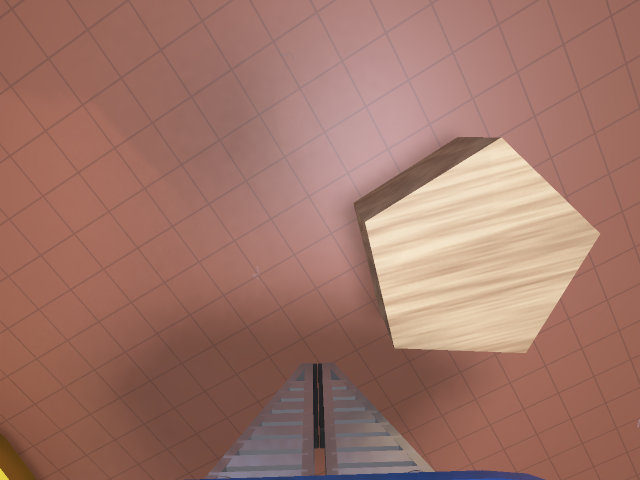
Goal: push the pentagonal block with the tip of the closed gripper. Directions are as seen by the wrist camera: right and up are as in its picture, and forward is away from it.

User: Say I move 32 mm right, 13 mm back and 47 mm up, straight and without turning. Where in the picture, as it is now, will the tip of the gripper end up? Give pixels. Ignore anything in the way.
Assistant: [428, 226]

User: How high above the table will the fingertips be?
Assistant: 15 mm

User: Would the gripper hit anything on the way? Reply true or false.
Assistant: true
